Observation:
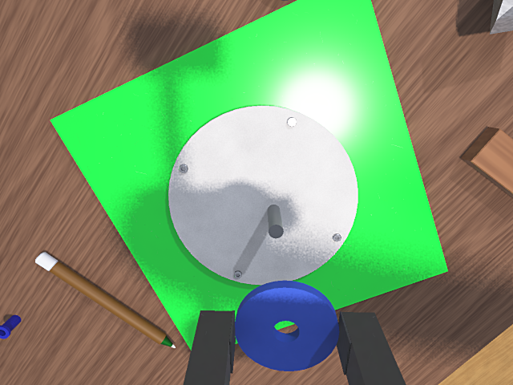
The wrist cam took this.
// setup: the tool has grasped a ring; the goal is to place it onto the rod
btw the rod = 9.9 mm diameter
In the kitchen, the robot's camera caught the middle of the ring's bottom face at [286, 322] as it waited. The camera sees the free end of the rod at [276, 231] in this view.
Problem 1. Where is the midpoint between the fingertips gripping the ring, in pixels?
[286, 326]

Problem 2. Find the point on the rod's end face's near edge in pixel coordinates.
[275, 224]

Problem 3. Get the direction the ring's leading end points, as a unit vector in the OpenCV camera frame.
[0.07, -0.33, 0.94]

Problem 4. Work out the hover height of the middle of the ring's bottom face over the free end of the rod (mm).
86.6 mm

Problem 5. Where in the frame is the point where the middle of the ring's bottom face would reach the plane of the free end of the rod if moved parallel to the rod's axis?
[276, 231]

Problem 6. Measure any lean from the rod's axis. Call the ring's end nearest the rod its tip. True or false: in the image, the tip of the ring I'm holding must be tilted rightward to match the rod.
False

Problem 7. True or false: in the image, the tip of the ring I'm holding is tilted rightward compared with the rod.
True

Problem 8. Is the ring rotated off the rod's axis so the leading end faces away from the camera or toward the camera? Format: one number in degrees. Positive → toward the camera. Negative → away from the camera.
1.1
